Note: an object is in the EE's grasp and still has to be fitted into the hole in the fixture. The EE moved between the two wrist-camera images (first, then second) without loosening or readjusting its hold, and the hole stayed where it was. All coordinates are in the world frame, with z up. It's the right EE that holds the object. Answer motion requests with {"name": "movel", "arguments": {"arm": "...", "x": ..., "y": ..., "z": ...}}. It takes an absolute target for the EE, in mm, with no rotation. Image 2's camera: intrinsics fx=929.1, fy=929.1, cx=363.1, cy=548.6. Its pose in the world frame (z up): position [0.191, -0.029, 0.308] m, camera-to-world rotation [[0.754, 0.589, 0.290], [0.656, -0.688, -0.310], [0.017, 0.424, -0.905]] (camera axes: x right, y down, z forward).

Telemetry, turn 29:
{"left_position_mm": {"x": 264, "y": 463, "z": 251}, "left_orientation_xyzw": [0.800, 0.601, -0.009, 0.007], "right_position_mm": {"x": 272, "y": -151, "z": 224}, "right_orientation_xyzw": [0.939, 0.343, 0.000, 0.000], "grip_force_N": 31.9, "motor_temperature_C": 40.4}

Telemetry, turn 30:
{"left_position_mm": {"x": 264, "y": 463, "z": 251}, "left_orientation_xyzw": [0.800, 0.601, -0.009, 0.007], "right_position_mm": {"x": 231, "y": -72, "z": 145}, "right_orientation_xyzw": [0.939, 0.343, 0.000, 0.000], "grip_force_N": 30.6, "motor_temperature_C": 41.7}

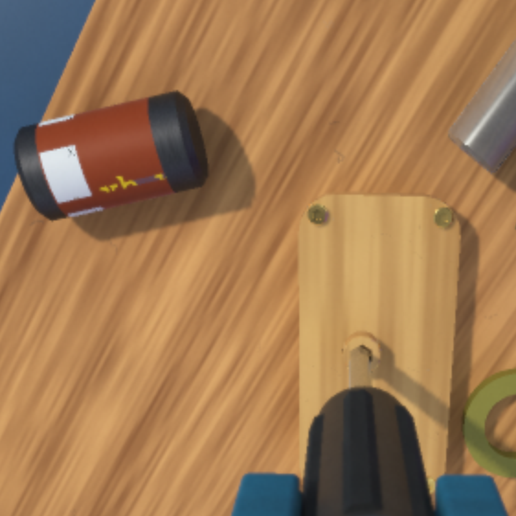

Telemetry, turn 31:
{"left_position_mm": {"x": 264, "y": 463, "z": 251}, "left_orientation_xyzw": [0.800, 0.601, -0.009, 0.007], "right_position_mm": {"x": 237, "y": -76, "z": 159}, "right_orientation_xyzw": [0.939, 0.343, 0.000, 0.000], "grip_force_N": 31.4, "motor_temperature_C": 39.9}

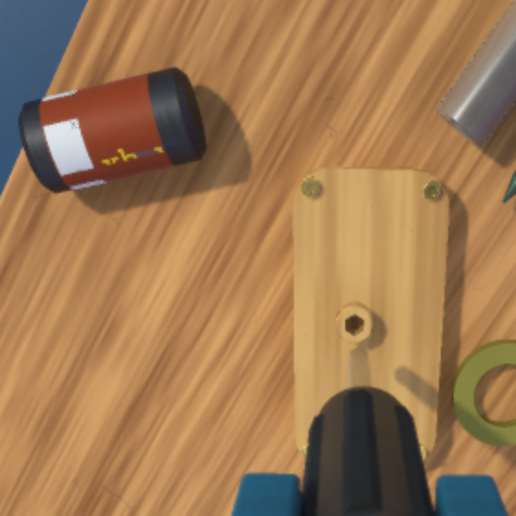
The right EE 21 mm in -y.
{"name": "movel", "arguments": {"arm": "right", "x": 237, "y": -97, "z": 159}}
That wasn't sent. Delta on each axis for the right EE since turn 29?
{"x": -35, "y": 75, "z": -65}
